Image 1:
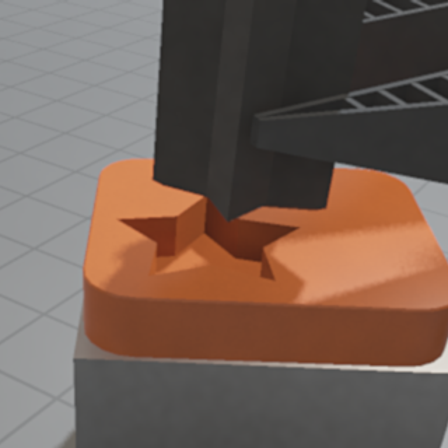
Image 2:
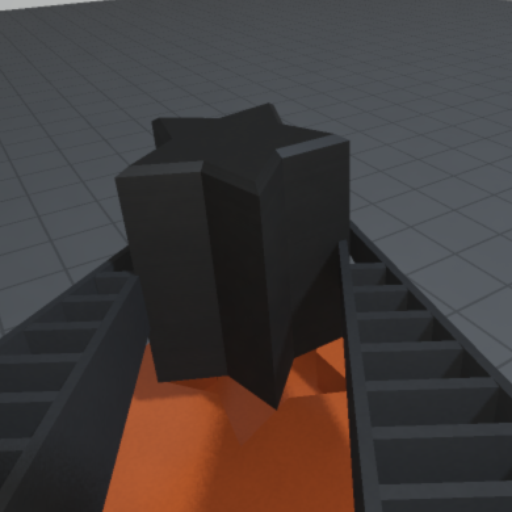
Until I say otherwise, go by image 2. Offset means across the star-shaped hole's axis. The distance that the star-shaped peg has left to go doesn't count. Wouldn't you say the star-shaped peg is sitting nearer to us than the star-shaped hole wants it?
Yes
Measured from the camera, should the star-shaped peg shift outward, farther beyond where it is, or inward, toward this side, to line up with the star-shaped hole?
Outward
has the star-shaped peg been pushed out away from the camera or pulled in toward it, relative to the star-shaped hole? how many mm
pulled in toward the camera, 6.3 mm
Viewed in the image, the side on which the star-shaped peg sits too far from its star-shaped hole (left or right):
Left
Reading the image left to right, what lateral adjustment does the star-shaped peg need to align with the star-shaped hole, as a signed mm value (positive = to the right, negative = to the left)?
+1.7 mm
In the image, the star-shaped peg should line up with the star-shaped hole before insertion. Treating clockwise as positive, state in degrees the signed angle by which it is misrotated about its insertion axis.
-23°
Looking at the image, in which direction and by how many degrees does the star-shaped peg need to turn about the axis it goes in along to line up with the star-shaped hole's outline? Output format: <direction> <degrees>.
clockwise 23
